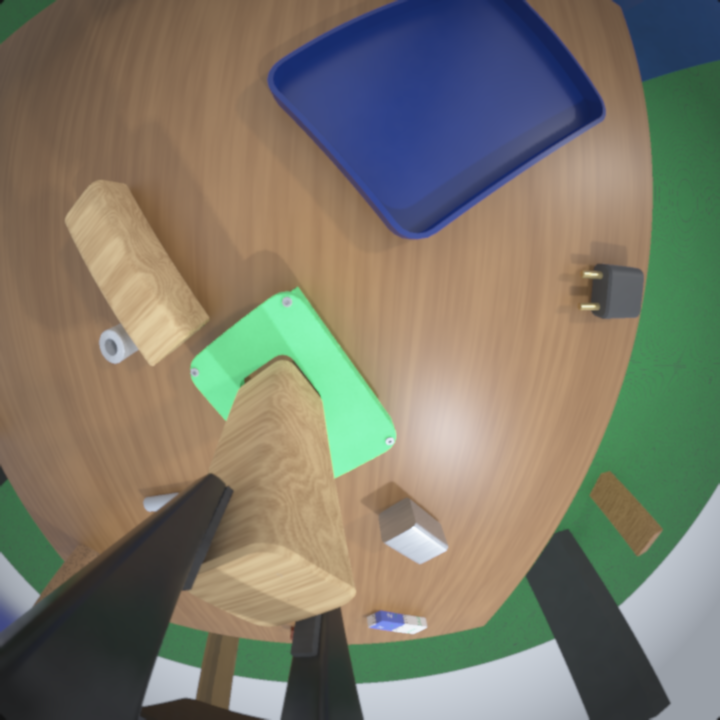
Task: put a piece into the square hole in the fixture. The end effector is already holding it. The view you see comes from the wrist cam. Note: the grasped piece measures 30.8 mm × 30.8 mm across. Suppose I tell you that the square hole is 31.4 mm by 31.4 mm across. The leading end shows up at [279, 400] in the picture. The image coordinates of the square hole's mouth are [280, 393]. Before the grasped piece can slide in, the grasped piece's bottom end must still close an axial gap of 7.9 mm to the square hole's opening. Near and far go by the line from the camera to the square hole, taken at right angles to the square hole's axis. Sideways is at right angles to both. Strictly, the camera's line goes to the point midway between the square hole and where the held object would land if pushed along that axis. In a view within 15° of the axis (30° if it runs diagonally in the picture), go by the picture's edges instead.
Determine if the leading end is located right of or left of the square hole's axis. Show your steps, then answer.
Leading end at [279, 400], square hole at [280, 393]
Gap along the axis ≈ 7.9 mm
Pushed straight in, it lands at [282, 392]
Its miss has a component of 2.0 px right
Scale that way ≈ 2.15 px/mm
Offset = 2.0 / 2.15 = 0.9 mm
Answer: Right
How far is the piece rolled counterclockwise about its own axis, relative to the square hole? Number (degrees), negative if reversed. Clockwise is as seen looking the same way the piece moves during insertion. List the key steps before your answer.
Across its leading end, its midline runs from [259, 376] to [299, 422]
Matched to the square hole, that would run from [259, 376] to [299, 422]
So it's rolled about 0°
Answer: 0
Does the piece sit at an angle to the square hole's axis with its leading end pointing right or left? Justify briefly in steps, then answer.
Leading end at [279, 400]
50 mm back along its center line: [272, 475]
If it were straight, that would be at [255, 476]
The difference has a component of 15.9 px right
At about 3.28 px/mm, that's 15.9 / 3.28 = 4.8 mm
Its tail end leans asin(4.8 / 50) = 6° that way, so its leading end points left
Answer: Left
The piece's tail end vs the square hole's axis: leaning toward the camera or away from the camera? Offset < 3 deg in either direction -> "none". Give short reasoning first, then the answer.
If it were straight, the piece would be seen about 30° from end-on
It's seen about 28° from end-on
Its tail end leans 30 - 28 = 2° toward the camera, so its leading end points away from the camera
Answer: none
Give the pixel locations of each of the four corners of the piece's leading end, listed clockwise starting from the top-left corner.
[235, 393], [285, 357], [324, 405], [275, 437]
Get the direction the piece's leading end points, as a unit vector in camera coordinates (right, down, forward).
[-0.18, -0.34, 0.92]
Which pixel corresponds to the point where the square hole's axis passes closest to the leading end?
[277, 401]
